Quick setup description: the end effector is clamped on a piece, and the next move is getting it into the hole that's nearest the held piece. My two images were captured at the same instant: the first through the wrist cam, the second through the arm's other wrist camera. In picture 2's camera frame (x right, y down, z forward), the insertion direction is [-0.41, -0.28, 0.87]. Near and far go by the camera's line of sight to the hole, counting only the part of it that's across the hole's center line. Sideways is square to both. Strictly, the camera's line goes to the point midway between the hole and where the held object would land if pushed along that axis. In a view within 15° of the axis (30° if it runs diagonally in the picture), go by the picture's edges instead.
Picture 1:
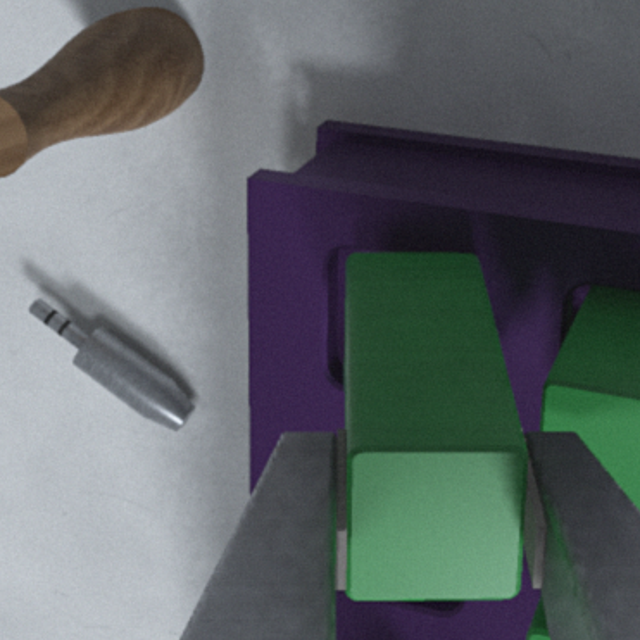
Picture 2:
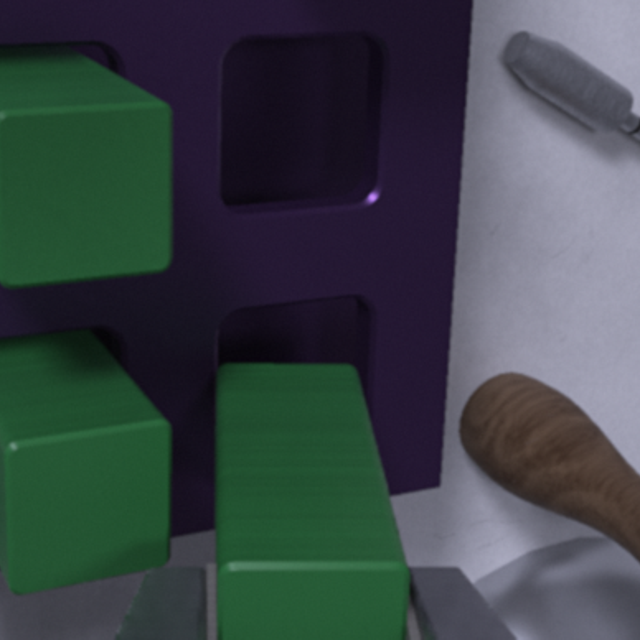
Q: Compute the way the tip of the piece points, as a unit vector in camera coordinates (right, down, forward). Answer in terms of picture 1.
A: [-0.06, -0.30, 0.95]

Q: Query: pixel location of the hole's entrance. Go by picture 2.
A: (296, 383)

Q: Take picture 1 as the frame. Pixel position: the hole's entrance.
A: (398, 328)

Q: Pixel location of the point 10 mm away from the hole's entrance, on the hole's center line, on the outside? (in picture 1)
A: (376, 356)

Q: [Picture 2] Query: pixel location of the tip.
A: (285, 427)

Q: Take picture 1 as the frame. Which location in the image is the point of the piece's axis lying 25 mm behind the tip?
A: (420, 393)

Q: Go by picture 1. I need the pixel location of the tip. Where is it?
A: (411, 312)

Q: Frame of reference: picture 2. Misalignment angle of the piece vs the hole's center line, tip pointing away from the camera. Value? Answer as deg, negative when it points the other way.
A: 14.8

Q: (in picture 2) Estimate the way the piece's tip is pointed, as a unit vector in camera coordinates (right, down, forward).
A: [-0.06, -0.30, 0.95]

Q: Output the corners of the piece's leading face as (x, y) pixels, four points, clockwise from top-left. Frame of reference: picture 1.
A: (350, 254), (475, 255), (470, 368), (348, 368)

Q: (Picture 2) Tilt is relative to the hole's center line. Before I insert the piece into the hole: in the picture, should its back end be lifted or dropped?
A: Lifted

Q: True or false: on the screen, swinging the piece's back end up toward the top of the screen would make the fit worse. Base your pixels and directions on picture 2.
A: False

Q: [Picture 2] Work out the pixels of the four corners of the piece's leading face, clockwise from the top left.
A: (220, 366), (353, 366), (347, 486), (218, 486)

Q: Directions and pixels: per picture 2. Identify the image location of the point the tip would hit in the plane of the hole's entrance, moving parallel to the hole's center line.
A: (275, 417)

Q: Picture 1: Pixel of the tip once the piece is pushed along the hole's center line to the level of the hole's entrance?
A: (418, 303)

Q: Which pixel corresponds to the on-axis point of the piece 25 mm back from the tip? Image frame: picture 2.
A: (295, 510)
